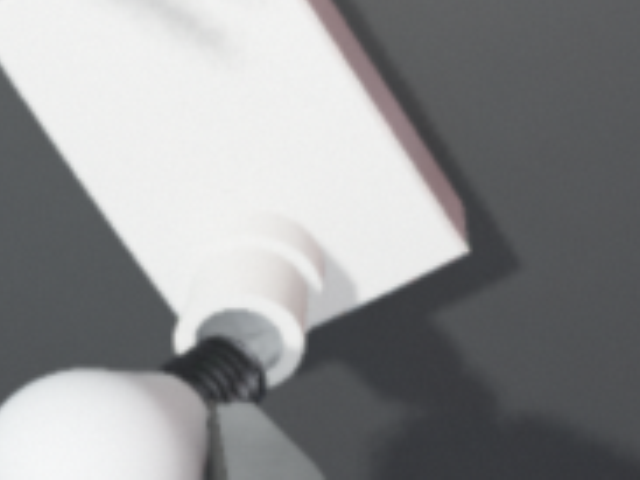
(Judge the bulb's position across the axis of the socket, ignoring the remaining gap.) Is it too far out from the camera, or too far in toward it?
Too far in toward the camera, 4 mm.
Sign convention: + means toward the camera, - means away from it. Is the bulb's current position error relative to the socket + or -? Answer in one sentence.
The error is +.
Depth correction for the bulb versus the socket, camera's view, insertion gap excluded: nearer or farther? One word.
farther
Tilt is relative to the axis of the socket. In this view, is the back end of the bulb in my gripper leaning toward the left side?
Yes
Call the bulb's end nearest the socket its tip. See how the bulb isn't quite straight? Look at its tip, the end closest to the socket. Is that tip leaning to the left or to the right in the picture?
Right
